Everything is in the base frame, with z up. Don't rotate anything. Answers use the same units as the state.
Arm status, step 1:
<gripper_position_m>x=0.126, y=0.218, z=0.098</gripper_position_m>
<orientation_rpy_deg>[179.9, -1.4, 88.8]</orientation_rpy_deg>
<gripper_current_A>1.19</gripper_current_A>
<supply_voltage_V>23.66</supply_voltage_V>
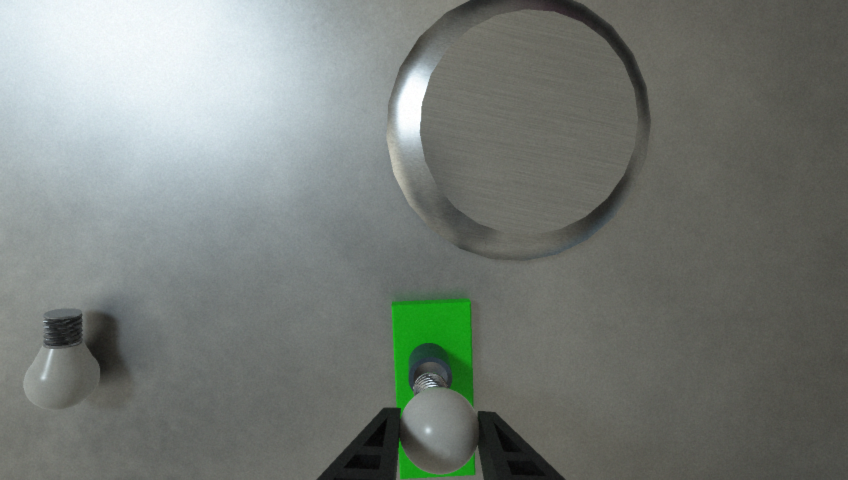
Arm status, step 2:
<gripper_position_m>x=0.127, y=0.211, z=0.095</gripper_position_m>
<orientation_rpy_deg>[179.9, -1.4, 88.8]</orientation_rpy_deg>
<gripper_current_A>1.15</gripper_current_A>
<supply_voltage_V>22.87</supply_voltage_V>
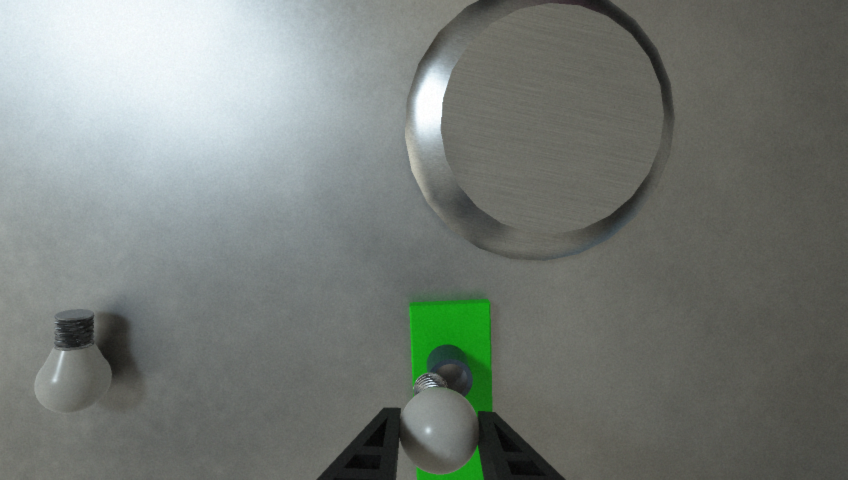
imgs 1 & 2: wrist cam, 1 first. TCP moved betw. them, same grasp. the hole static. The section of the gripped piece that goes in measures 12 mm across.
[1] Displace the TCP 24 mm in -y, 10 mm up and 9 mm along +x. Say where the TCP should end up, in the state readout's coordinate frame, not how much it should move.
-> x=0.136, y=0.187, z=0.105
